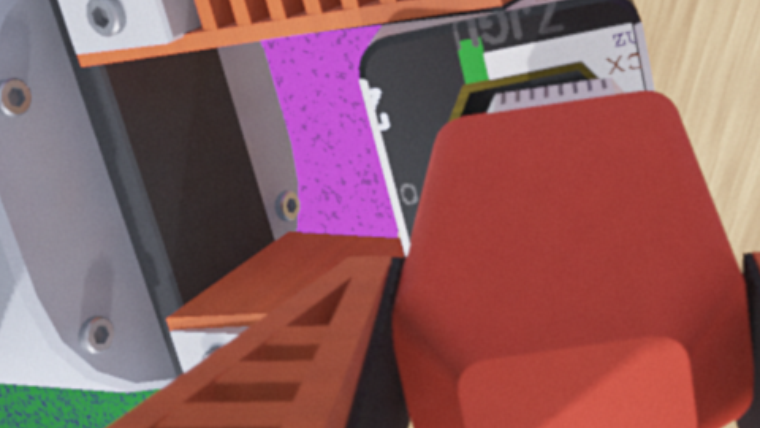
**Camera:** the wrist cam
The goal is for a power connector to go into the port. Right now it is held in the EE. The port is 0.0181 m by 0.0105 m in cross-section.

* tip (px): (560,129)
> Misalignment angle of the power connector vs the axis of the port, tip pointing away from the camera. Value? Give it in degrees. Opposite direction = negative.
-2
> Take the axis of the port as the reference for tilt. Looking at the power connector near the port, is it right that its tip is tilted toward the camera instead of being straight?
Yes
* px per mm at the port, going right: 8.8
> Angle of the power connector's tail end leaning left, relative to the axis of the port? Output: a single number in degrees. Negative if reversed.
0
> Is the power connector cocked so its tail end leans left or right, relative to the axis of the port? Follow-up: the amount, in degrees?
0°
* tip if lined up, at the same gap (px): (533,146)
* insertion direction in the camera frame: [-0.01, -0.28, 0.96]
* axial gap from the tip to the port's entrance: 8 mm
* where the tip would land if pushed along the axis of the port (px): (559,108)
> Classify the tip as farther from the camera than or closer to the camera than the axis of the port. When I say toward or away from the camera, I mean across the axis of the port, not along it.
closer
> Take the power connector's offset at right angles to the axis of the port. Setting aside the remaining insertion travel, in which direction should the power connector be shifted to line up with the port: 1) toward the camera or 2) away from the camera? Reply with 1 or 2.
2
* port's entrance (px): (533,124)
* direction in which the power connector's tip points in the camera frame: [-0.02, -0.31, 0.95]
